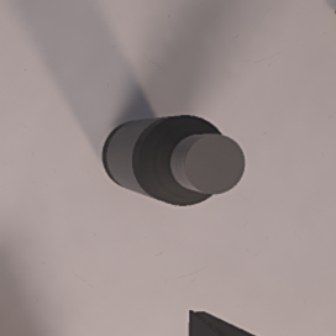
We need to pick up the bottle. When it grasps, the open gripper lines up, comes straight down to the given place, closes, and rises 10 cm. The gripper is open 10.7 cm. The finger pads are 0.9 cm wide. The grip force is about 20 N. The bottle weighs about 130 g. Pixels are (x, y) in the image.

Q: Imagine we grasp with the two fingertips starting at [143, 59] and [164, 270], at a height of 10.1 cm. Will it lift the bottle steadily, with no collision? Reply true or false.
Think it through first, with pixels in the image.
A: Way in: clear.
Between the pads: nothing. They close 0.3 cm to the side of it.
Answer: false
